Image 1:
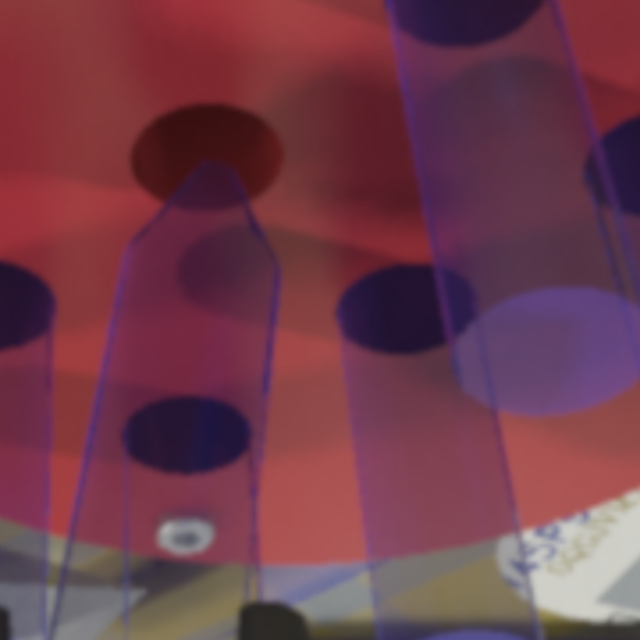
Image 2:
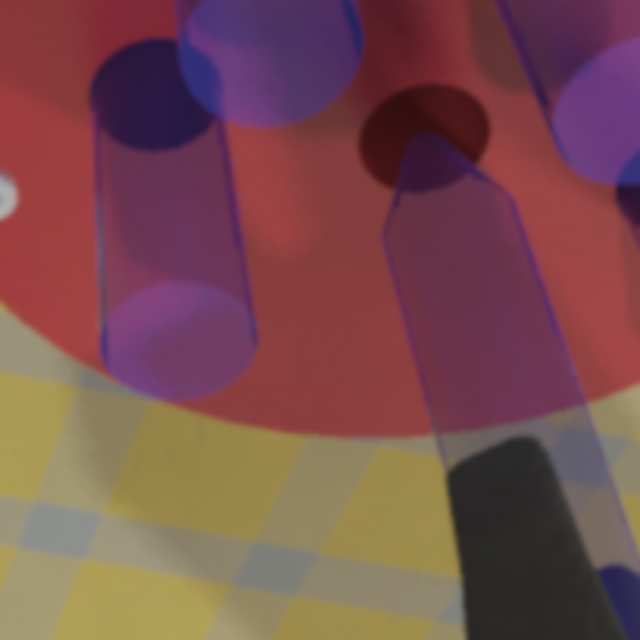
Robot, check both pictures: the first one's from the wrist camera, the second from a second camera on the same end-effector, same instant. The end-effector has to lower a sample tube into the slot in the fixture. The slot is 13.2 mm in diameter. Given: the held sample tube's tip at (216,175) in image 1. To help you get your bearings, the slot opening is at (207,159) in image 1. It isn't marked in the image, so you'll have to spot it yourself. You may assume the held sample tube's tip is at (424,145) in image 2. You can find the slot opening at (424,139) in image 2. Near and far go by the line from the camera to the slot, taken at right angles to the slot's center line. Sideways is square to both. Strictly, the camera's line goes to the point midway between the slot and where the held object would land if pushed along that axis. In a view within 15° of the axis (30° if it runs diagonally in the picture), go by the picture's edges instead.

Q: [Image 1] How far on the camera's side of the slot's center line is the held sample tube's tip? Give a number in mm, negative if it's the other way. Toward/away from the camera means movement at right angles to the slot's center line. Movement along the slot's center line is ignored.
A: -0.1
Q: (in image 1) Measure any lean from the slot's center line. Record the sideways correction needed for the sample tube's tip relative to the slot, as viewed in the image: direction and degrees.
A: Left, 8.4°
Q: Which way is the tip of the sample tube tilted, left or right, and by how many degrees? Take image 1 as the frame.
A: Right, 8.4 degrees
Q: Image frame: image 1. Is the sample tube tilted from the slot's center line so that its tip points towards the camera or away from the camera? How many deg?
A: Away, 2.8°
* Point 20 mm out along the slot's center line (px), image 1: (217,343)
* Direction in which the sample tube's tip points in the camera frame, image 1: [0.15, -0.62, 0.77]
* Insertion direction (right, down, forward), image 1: [0.00, -0.66, 0.75]
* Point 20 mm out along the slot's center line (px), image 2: (463,264)
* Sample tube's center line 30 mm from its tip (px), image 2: (497,380)
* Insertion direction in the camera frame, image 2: [0.00, -0.65, 0.76]
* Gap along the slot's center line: 1.9 mm
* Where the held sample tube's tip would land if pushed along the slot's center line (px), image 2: (421,134)
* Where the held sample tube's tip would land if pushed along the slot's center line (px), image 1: (215,159)
